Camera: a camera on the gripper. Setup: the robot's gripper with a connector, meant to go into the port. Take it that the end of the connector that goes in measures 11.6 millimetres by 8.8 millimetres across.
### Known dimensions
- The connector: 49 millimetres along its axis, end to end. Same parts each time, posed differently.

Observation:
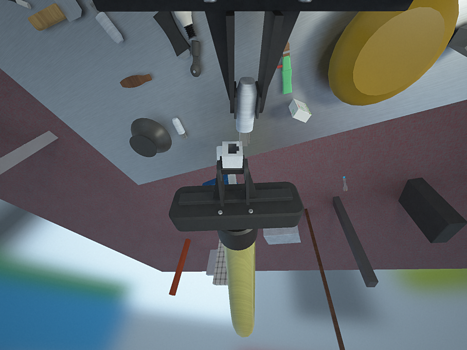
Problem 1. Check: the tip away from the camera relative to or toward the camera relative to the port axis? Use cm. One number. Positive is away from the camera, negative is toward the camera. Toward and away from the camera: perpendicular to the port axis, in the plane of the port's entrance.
0.16

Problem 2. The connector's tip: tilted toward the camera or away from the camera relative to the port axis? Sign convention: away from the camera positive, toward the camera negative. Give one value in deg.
0.0

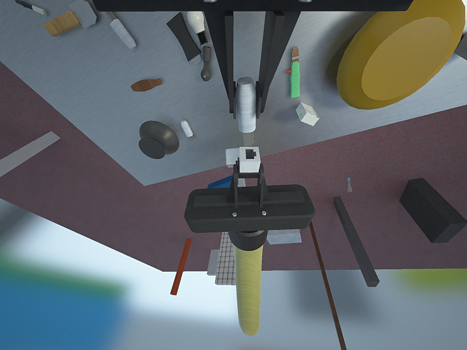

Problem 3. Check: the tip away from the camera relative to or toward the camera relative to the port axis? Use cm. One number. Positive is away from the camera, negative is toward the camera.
0.02

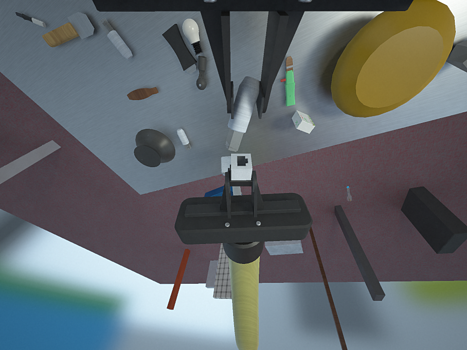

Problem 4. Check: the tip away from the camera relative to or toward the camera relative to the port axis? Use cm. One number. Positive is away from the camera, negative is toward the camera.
-0.49

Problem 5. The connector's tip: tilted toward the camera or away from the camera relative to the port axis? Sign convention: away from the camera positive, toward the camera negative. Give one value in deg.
-26.9

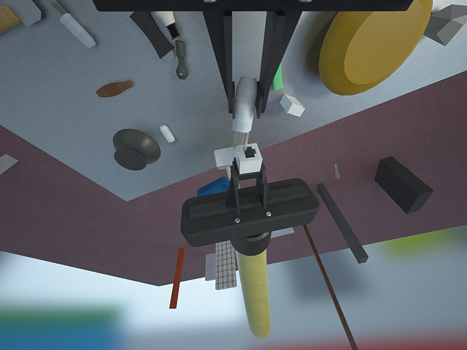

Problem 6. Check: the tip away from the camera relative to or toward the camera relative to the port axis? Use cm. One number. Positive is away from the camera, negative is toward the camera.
-0.18

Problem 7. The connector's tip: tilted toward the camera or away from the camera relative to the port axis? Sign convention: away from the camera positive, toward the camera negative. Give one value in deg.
-24.3

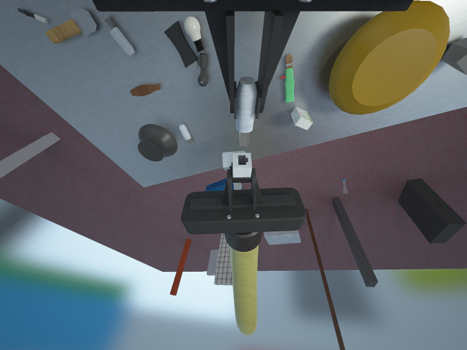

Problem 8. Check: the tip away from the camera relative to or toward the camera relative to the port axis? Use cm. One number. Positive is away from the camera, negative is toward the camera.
0.00

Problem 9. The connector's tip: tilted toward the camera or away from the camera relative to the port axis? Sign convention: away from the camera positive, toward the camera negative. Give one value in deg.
0.0

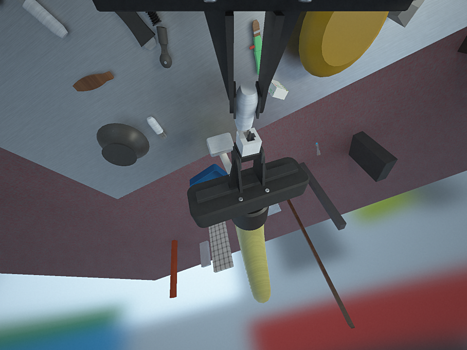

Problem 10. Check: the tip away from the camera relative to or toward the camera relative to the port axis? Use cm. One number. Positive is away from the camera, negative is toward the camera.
-0.34

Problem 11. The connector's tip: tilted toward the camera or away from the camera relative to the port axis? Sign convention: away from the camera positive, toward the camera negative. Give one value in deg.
14.7

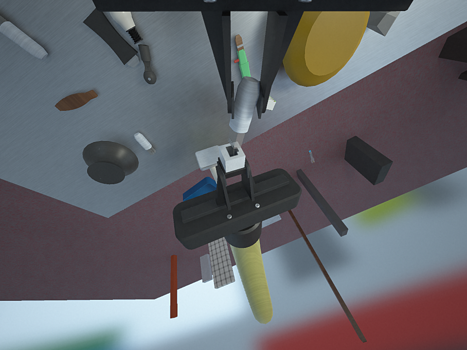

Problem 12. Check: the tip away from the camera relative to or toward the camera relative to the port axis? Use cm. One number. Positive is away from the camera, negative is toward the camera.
-0.01

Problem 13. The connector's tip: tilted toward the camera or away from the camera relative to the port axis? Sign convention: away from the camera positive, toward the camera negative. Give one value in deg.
-10.5

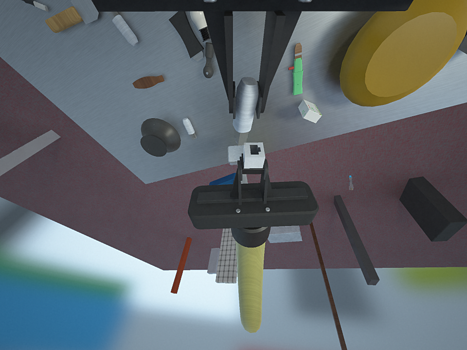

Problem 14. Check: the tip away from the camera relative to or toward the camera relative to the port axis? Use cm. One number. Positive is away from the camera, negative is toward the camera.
-0.35

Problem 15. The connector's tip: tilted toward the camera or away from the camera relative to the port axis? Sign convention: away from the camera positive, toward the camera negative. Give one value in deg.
0.0
